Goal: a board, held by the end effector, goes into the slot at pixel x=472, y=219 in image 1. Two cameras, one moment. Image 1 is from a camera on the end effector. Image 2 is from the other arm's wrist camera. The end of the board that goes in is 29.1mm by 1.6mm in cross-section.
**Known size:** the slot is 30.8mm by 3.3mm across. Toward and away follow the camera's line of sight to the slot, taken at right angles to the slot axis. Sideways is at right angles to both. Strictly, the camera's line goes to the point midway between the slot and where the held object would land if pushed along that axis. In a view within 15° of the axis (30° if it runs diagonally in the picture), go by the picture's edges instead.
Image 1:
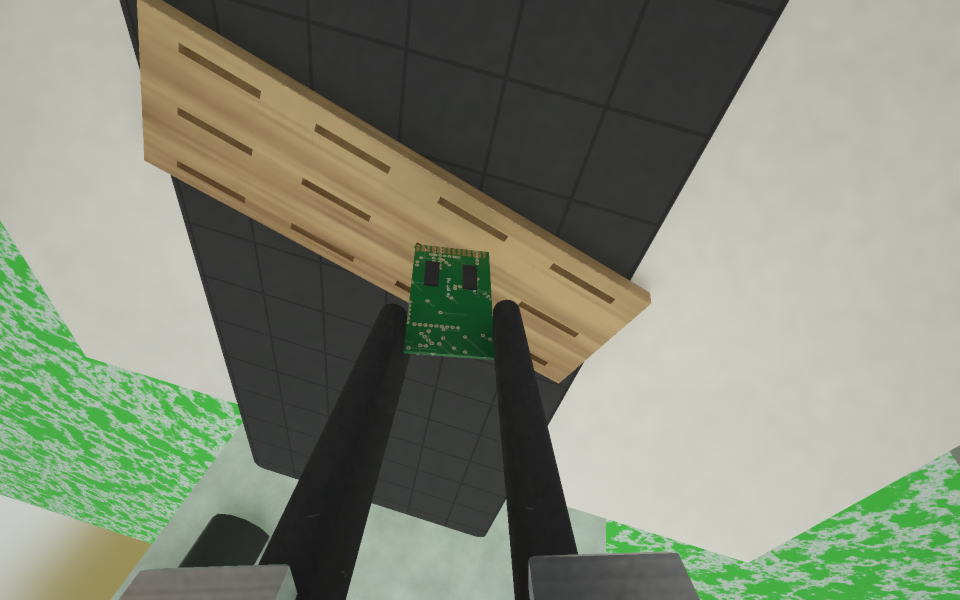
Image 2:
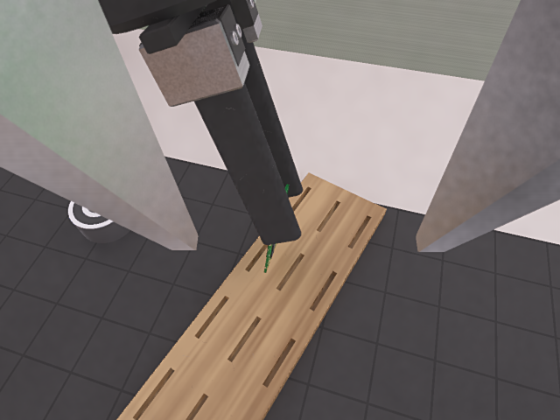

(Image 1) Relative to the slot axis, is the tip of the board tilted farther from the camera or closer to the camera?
closer

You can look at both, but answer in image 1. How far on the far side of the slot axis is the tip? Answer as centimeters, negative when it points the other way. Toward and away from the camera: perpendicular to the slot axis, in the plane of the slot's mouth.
1.06

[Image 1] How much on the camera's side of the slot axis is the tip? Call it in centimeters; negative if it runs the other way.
-1.06

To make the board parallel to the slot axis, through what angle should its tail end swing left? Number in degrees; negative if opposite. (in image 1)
16

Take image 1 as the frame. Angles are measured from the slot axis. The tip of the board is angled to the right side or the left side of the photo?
It is angled to the left side.

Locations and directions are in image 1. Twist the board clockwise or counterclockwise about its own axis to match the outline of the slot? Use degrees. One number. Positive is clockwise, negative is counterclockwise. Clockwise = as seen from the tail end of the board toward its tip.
18

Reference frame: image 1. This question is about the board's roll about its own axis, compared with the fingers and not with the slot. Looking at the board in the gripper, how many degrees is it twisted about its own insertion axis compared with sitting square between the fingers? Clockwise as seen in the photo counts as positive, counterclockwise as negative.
11°

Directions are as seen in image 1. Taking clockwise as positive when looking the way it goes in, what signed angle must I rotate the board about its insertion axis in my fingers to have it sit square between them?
-11°
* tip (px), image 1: x=452, y=249
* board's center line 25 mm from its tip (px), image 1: x=451, y=295
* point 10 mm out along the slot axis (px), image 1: x=467, y=232
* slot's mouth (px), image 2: x=259, y=253
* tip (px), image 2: x=271, y=256
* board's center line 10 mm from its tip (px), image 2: x=272, y=246
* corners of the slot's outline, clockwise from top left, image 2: x=270, y=236, x=274, y=238, x=248, y=272, x=244, y=269
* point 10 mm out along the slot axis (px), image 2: x=258, y=246
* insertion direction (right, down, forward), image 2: [0.03, 0.56, 0.83]
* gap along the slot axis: 0.92 cm
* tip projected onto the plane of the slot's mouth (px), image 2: x=271, y=262
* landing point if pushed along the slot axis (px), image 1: x=458, y=237

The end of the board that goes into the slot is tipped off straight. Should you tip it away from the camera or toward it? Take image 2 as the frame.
away

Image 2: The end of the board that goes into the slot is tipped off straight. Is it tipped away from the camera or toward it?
toward

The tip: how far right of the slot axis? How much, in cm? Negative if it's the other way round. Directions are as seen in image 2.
0.73
